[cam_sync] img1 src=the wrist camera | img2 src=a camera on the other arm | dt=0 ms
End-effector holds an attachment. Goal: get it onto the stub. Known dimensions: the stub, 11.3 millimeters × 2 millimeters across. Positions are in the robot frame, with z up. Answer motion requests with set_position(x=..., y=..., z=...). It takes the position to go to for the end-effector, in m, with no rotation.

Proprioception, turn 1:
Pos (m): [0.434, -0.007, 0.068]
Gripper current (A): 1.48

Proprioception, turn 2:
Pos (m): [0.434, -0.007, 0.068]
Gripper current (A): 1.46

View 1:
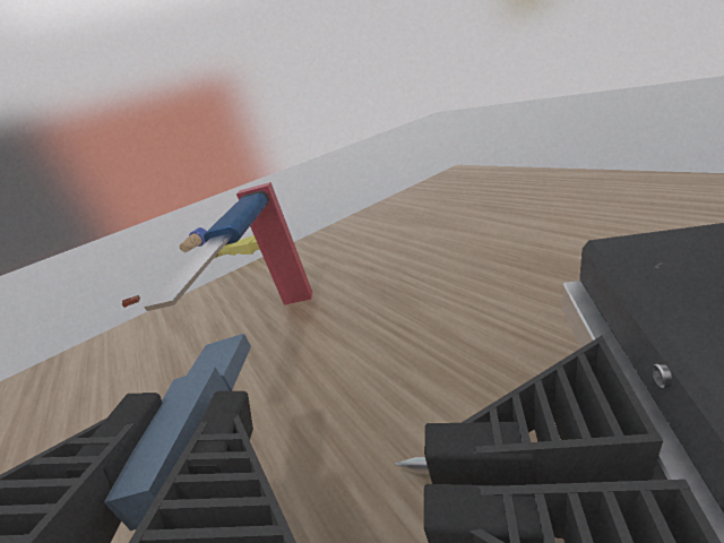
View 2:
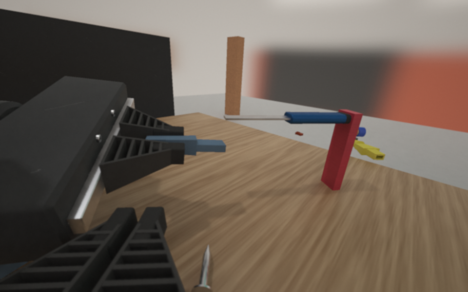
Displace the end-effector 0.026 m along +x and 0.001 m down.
set_position(x=0.460, y=-0.007, z=0.067)

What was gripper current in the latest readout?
1.46 A
